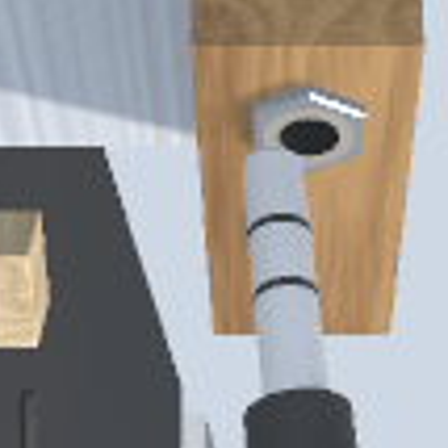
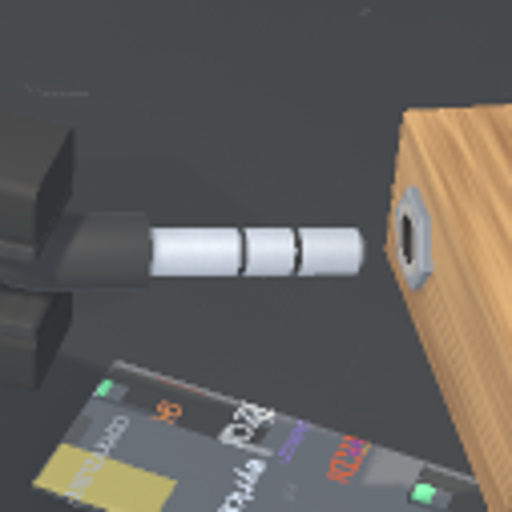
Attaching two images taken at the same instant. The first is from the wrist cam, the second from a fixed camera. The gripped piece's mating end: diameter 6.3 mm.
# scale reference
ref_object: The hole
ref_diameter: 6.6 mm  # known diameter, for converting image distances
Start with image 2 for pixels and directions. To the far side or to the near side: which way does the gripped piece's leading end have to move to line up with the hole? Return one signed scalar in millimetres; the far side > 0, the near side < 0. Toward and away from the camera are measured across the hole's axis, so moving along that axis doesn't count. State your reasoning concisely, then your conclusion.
Image 2: tip at (359,250), hole at (407,238)
Image 1: tip at (271,159), hole at (309,137)
Let g be the gap along the axis, d the offset away from image 2's camera, and s the offset downward in image 2
s ≈ 1.1 mm
In image 2 it looks 6.5 mm out along the axis: 0.96 g + 0.27 d = 6.5
In image 1 it looks 2.3 mm out along the axis: 0.79 g - 0.48 d + 0.38 s = 2.3
Solving: g = 5.4 mm, d = 4.9 mm
So: -4.9

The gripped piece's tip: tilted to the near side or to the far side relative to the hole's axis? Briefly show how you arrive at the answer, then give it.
If it were straight, the gripped piece would be seen about 75° from end-on
It's seen about 72° from end-on
Its tail end leans 75 - 72 = 3° to the near side, so its tip points to the far side
So: Far side

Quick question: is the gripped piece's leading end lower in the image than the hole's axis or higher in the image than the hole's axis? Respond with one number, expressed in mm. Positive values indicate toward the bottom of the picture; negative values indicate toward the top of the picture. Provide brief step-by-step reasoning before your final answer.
Tip at (359,250), hole at (407,238)
Gap along the axis ≈ 5.4 mm
Pushed straight in, it lands at (398,248)
Its miss has a component of 8.5 px toward the bottom of the picture
Scale that way ≈ 7.54 px/mm
Offset = 8.5 / 7.54 = 1.1 mm
So: 1.1

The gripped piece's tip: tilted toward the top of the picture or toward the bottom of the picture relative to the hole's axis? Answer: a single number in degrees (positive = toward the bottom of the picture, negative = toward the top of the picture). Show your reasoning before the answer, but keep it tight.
Tip at (359,250)
30 mm back along its center line: (142,251)
If it were straight, that would be at (140,266)
The difference has a component of 14.6 px toward the top of the picture
At about 7.65 px/mm, that's 14.6 / 7.65 = 1.9 mm
Its tail end leans asin(1.9 / 30) = 4° that way, so its tip points toward the bottom of the picture
So: 4
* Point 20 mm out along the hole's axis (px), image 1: (311,294)
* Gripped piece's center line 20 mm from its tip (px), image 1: (288,323)
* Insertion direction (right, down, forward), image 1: [-0.02, -0.88, 0.48]
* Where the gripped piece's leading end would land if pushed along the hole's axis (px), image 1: (271,118)

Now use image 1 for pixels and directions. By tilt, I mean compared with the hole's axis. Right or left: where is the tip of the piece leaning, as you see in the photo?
left

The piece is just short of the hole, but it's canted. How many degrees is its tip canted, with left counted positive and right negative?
+5°
